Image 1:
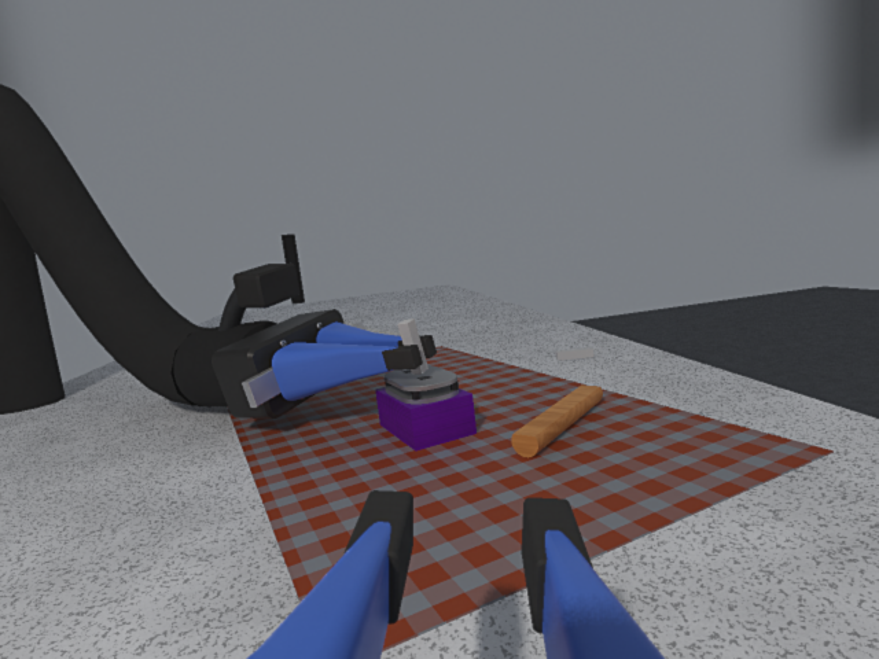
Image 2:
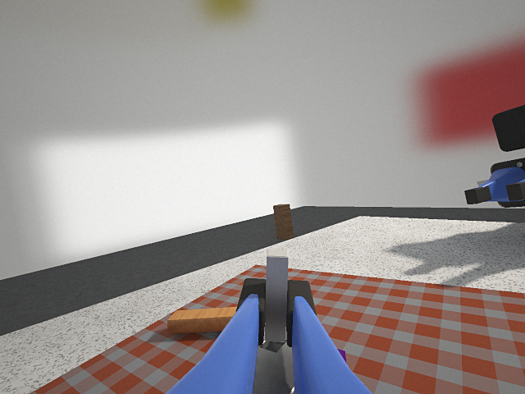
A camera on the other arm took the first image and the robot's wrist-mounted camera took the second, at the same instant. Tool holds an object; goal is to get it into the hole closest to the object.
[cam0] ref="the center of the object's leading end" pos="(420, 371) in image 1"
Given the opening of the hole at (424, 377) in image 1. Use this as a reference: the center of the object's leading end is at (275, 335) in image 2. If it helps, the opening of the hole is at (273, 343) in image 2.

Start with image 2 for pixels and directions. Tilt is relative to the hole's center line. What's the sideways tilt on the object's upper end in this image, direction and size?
Right, 8°

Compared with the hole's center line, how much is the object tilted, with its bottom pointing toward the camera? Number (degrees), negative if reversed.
-5

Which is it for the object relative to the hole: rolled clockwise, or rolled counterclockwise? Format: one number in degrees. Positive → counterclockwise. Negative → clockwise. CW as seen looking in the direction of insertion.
32

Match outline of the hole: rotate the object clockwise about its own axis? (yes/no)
Yes

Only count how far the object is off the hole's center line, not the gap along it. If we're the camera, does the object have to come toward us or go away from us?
away from us

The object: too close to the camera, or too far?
Too close

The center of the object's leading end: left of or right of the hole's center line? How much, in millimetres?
1 mm right

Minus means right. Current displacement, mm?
-1 mm

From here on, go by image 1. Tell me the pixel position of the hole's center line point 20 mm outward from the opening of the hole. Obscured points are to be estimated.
(420, 344)

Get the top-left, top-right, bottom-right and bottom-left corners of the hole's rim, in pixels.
(416, 378), (427, 375), (433, 377), (421, 380)

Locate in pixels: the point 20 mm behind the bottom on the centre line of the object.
(411, 339)

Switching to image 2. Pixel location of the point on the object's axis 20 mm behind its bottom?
(276, 283)

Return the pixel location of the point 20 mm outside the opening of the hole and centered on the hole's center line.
(266, 291)

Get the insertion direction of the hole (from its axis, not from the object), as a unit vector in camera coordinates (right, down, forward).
[0.13, 0.99, 0.07]

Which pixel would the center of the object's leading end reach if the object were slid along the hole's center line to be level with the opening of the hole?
(276, 345)

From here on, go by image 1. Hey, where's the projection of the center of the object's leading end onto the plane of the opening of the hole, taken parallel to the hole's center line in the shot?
(421, 378)

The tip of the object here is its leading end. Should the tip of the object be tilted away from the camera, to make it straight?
No

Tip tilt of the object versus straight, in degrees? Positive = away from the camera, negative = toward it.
+5°
